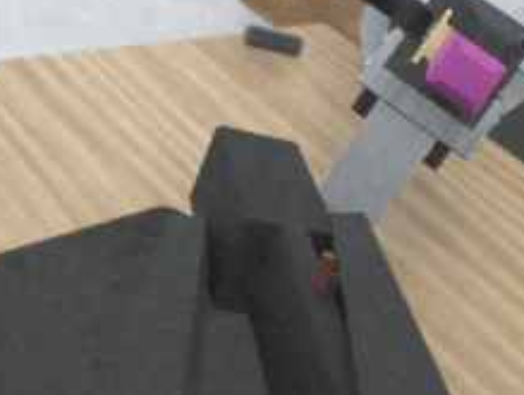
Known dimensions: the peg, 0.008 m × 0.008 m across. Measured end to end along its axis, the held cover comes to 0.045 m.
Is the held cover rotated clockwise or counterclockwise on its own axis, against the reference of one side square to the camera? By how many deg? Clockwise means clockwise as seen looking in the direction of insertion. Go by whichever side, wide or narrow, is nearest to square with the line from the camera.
36 deg clockwise
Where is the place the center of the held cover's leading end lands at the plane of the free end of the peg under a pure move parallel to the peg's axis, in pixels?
[250, 165]
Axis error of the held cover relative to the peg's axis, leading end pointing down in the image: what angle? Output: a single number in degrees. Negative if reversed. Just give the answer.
-21
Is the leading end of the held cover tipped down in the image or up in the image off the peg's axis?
Up
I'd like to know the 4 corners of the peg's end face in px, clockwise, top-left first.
[462, 51], [492, 72], [471, 101], [441, 80]
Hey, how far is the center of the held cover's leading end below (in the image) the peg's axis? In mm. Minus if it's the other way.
13
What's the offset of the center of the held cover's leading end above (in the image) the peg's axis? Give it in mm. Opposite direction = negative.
-13
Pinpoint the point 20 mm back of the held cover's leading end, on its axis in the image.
[274, 266]
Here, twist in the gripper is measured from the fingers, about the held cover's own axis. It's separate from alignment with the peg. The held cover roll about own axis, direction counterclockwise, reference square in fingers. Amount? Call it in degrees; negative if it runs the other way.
-22
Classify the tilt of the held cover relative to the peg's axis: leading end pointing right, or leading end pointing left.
Left
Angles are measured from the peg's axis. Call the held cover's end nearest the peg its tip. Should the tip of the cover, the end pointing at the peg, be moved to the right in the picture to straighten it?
Yes
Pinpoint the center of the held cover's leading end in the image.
[243, 171]
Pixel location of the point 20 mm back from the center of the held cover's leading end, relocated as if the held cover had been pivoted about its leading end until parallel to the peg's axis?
[201, 205]
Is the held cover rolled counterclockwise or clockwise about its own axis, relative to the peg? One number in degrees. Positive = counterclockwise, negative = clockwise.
14
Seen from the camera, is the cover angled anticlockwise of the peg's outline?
Yes
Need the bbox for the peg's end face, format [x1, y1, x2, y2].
[441, 51, 492, 101]
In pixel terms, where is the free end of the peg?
[466, 76]
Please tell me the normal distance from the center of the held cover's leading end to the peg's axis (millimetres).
33
